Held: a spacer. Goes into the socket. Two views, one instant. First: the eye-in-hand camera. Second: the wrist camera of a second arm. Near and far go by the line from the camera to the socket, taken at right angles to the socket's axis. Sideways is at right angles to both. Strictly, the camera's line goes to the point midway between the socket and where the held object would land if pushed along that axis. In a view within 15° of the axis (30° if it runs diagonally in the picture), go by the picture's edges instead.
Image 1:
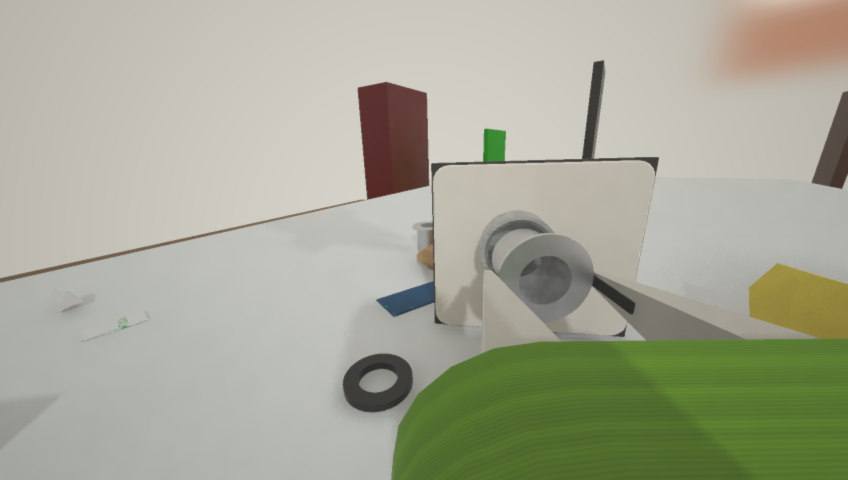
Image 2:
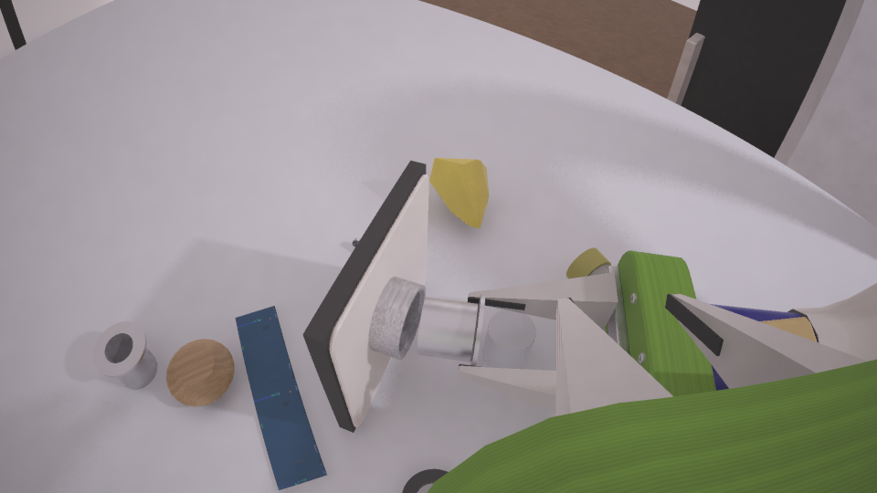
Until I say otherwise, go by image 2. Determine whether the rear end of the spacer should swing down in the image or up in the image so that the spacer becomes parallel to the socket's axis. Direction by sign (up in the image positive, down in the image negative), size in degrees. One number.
-10
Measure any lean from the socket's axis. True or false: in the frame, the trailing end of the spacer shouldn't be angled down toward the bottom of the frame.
False
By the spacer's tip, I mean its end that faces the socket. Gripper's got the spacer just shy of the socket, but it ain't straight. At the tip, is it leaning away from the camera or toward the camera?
Toward
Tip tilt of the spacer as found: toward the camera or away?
As found, the tip is tilted 5° toward the camera.
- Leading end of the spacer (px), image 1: (520, 256)
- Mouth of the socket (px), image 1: (519, 253)
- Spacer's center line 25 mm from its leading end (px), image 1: (542, 277)
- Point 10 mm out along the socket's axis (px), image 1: (522, 260)
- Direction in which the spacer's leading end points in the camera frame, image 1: [-0.01, -0.28, 0.96]
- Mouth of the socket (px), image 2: (412, 322)
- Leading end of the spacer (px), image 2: (422, 325)
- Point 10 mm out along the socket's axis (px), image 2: (431, 328)
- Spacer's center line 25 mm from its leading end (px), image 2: (473, 332)
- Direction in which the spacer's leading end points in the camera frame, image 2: [-0.99, -0.13, 0.07]
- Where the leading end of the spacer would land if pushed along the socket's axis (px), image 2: (412, 322)
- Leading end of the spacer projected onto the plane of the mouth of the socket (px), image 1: (519, 253)
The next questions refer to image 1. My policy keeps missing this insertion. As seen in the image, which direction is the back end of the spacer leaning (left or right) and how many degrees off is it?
Right, 10 degrees
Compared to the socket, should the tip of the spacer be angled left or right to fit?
Right.
